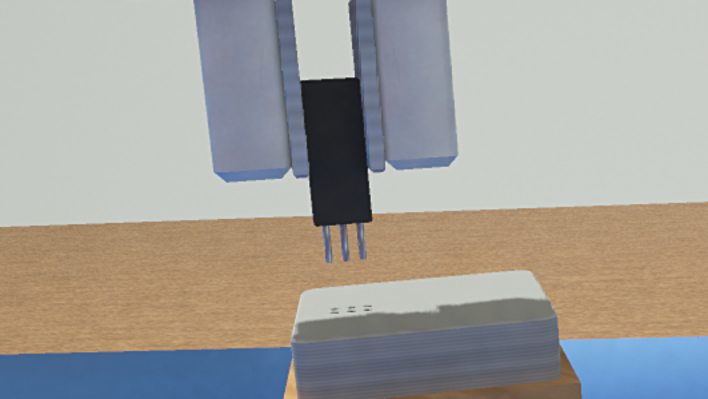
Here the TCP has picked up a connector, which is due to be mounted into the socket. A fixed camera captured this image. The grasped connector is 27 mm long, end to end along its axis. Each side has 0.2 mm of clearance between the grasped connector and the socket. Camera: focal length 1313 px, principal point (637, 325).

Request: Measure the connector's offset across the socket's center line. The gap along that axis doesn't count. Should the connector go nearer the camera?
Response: No
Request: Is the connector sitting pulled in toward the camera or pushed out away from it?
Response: Pulled in toward the camera, 3.2 mm.
